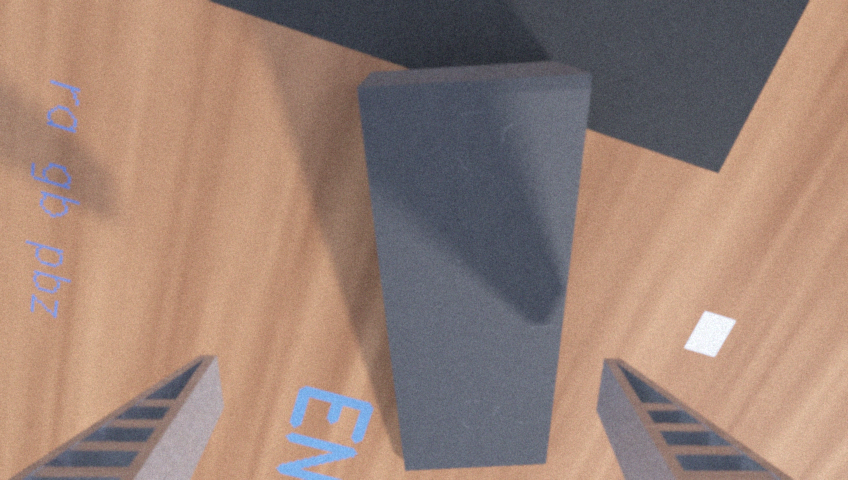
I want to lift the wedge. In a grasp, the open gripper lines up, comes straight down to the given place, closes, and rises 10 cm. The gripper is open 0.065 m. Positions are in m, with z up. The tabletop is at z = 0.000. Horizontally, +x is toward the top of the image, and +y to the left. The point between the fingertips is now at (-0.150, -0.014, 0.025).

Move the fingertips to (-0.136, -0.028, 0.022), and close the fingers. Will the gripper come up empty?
Yes.

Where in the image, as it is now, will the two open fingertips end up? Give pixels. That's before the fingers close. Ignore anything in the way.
(298, 295) and (687, 299)
